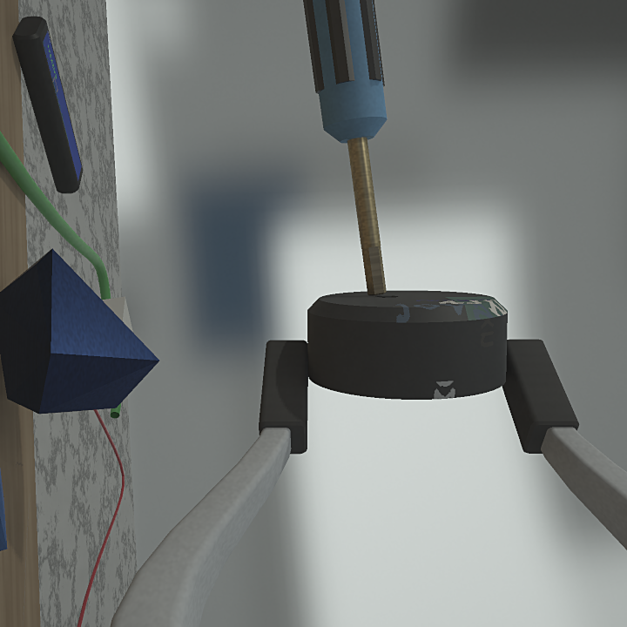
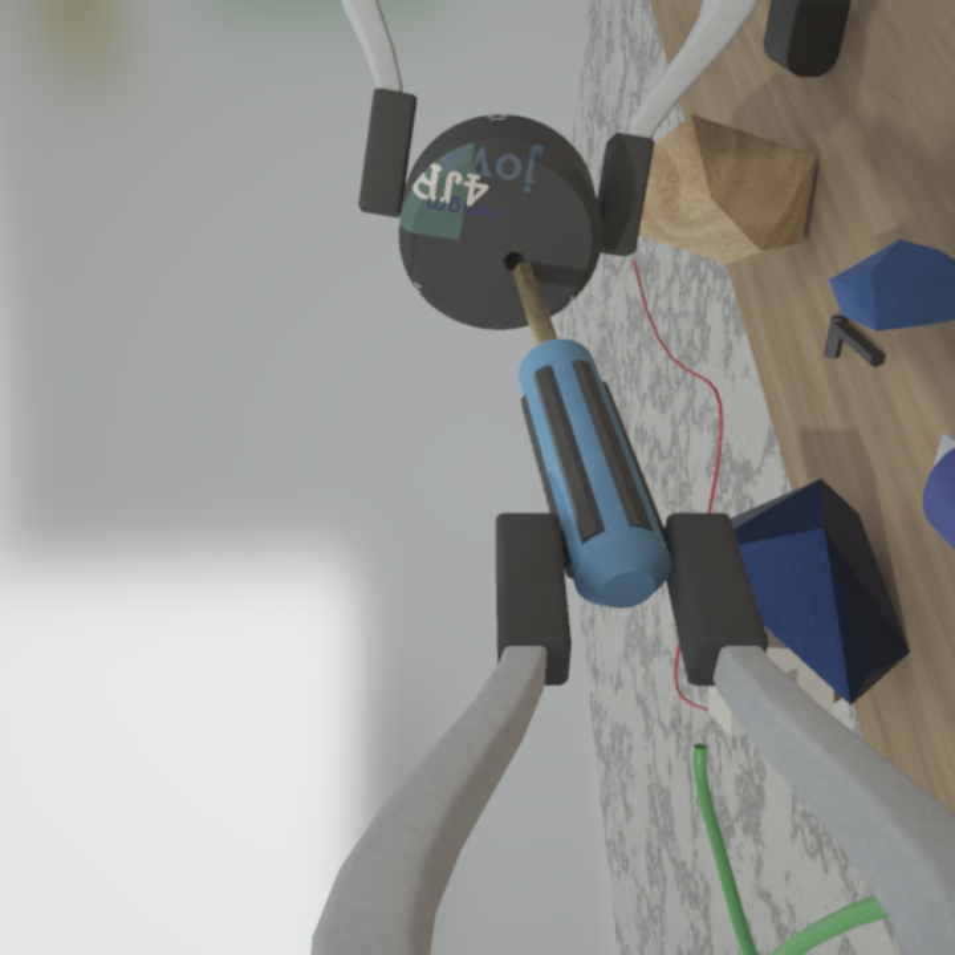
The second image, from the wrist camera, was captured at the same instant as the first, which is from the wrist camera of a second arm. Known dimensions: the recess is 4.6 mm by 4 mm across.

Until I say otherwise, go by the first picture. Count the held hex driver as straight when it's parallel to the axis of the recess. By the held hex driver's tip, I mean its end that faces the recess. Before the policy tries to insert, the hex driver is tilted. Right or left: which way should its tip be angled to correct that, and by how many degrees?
Left, 7 degrees
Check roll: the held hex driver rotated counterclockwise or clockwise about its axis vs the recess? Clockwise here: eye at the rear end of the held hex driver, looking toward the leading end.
Counterclockwise
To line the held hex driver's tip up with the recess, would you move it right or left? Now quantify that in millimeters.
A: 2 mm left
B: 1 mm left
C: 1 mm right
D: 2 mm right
D
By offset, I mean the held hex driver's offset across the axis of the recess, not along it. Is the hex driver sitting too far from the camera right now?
Yes
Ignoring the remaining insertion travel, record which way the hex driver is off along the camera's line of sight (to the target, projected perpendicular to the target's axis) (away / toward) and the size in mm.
Away, 1 mm
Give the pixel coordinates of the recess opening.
(387, 296)
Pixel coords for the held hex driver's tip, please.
(377, 294)
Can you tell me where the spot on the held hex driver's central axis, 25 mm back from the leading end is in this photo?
(361, 174)
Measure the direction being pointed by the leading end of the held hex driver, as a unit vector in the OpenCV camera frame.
[0.14, 0.98, 0.11]
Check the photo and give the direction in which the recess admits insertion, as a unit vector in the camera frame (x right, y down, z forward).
[0.01, 0.99, 0.12]
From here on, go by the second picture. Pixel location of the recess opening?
(514, 262)
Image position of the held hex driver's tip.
(523, 270)
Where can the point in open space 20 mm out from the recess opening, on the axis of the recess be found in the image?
(518, 312)
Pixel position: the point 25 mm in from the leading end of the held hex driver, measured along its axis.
(545, 339)
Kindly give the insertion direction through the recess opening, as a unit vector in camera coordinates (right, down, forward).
[0.00, -0.63, 0.77]
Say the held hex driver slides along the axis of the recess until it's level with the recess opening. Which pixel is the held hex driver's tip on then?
(523, 269)
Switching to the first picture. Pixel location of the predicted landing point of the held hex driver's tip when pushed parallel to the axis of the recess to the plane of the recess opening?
(377, 296)
